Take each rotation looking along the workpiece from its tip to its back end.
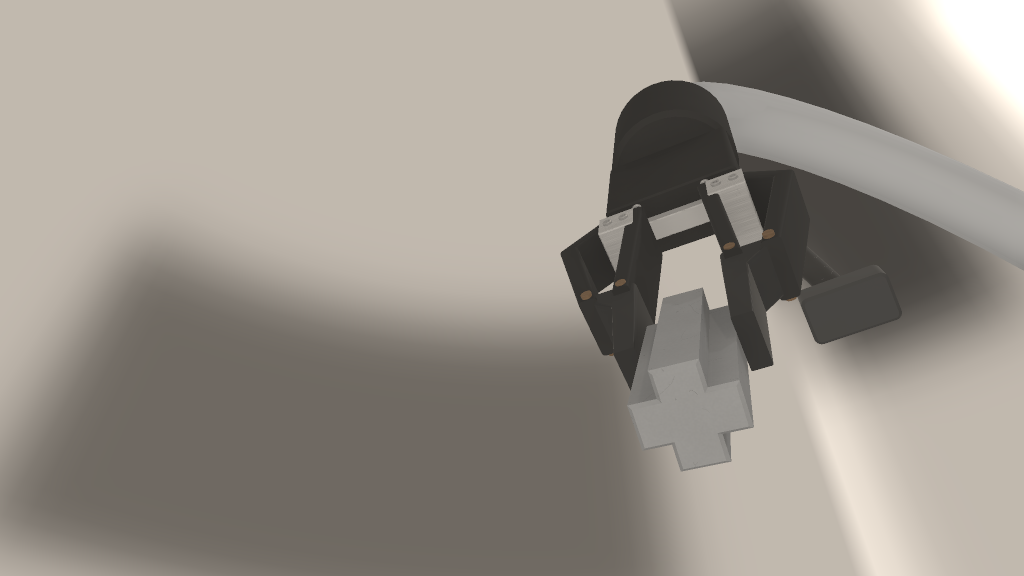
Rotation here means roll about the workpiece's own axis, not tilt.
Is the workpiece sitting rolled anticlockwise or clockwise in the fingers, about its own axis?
clockwise
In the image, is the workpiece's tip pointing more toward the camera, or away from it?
toward
